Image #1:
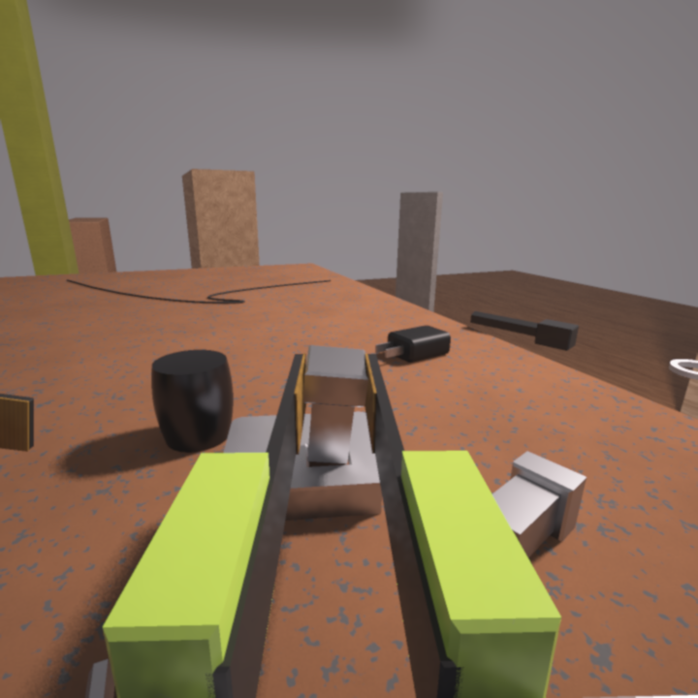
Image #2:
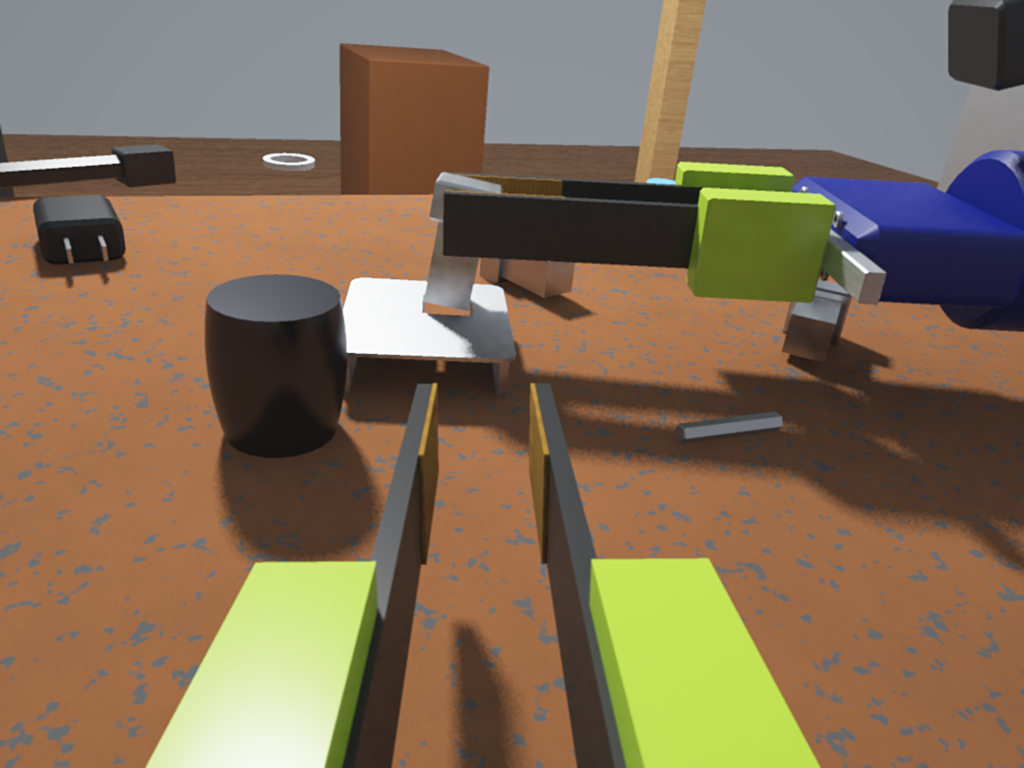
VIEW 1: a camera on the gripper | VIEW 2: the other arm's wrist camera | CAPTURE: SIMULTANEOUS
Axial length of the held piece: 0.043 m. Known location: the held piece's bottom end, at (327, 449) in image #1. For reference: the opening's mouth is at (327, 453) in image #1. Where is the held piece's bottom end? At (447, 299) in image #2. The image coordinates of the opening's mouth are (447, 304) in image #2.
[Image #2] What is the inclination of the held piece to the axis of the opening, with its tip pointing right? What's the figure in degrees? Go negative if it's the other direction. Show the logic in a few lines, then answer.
Tip at (447, 299)
30 mm back along its center line: (463, 219)
If it were straight, that would be at (451, 219)
The difference has a component of 11.9 px right
At about 2.88 px/mm, that's 11.9 / 2.88 = 4.1 mm
Its back end leans asin(4.1 / 30) = 8° that way, so its tip points left
=> -8
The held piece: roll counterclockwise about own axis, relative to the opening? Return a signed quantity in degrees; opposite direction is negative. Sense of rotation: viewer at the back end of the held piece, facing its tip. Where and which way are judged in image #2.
-5
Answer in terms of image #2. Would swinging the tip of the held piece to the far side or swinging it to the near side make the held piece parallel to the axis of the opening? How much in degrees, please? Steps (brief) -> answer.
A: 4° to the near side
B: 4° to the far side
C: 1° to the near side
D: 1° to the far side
If it were straight, the held piece would be seen about 69° from end-on
It's seen about 73° from end-on
Its back end leans 73 - 69 = 4° to the far side, so its tip points to the near side
=> B
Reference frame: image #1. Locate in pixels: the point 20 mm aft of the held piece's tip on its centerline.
(331, 409)
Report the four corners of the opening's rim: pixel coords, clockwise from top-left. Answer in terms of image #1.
(307, 443), (344, 441), (349, 463), (308, 465)
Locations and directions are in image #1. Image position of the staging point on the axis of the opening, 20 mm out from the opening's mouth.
(327, 410)
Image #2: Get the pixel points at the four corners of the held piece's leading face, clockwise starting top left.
(427, 289), (470, 298), (468, 311), (423, 301)
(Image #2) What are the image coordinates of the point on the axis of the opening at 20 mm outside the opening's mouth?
(450, 252)
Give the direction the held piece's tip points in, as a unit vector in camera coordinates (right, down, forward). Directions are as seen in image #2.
[-0.22, 0.91, 0.36]
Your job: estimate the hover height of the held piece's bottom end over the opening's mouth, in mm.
1.9
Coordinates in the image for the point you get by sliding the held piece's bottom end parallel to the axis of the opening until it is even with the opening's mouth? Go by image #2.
(447, 304)
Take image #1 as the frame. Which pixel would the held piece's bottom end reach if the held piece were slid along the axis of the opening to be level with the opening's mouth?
(327, 453)
